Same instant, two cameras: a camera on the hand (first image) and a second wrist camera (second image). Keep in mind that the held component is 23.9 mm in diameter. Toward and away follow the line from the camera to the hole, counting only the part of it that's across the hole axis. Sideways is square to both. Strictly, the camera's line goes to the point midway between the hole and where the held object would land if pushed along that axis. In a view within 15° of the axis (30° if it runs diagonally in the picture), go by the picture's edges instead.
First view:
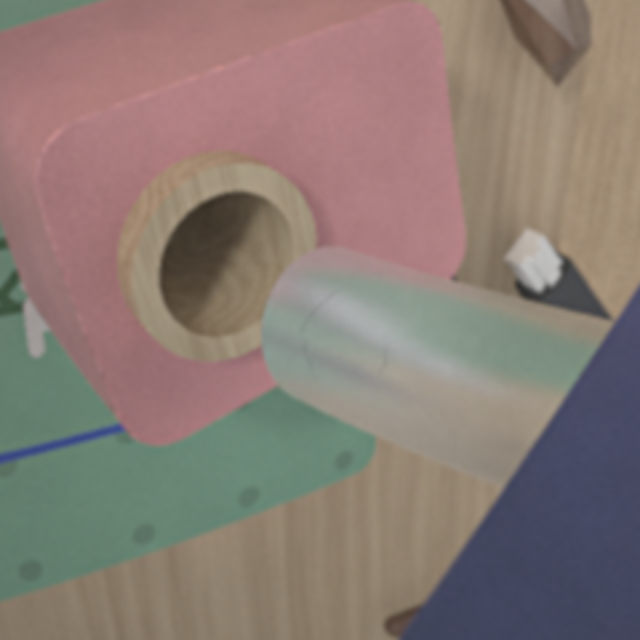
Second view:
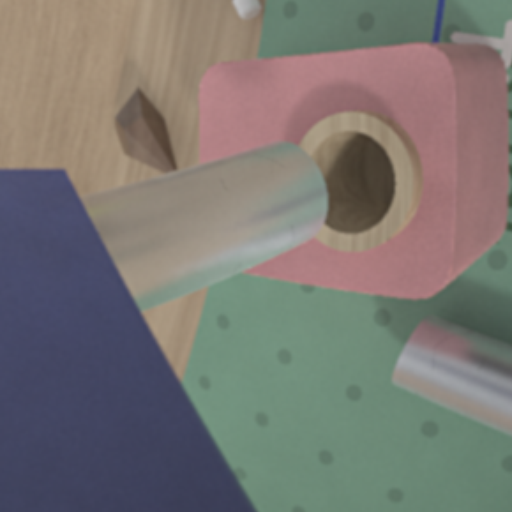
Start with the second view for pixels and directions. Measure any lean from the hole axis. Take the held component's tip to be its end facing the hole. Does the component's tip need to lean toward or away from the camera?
It needs to lean away from the camera.
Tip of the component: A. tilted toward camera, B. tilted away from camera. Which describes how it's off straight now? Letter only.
A
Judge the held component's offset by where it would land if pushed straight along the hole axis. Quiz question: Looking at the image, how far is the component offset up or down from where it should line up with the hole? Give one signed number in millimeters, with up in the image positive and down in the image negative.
+2 mm
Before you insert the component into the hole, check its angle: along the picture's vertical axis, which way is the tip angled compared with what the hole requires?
Up
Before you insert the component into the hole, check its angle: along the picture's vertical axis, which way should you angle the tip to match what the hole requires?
Down
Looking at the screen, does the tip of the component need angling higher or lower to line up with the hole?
Lower
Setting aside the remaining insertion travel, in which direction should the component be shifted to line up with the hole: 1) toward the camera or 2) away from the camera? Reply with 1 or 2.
1
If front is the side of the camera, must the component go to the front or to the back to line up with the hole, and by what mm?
To the front, 3 mm.
